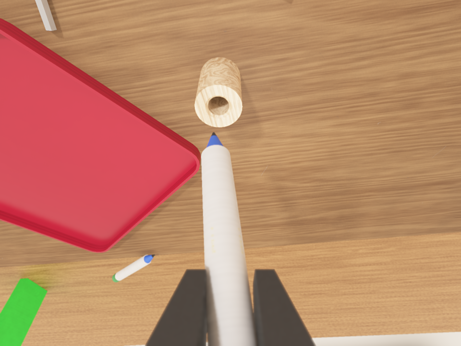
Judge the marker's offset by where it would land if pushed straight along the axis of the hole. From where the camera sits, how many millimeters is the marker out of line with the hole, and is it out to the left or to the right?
1.6 mm, to the left
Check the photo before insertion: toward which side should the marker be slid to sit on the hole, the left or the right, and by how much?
The right, 1.6 mm
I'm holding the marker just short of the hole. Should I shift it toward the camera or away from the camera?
I should shift it away from the camera.
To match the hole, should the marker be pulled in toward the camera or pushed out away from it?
Pushed out
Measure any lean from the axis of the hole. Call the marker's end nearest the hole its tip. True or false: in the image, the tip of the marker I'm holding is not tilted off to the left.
False
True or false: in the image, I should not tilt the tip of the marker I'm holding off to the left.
True
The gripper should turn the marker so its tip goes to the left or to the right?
So the tip goes to the right.
